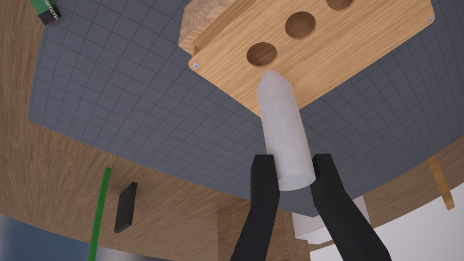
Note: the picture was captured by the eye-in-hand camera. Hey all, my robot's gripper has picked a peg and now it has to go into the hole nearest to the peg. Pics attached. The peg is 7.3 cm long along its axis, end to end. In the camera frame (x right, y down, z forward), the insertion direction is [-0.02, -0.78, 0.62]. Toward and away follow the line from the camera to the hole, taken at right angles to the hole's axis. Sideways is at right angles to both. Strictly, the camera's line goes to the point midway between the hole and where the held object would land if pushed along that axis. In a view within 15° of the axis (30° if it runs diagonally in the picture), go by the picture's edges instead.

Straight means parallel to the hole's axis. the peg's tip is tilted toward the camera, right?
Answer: yes

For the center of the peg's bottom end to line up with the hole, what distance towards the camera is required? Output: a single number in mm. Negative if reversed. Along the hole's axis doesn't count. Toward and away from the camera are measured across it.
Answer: 0.7

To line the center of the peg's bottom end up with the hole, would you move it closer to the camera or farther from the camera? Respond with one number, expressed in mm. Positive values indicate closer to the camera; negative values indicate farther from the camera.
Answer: 0.7
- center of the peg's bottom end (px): (270, 75)
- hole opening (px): (262, 55)
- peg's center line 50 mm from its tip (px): (286, 142)
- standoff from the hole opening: 22.8 mm
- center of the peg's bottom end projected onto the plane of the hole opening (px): (264, 55)
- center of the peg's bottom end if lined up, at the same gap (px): (267, 75)
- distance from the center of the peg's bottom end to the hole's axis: 1.6 mm
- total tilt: 5.8°
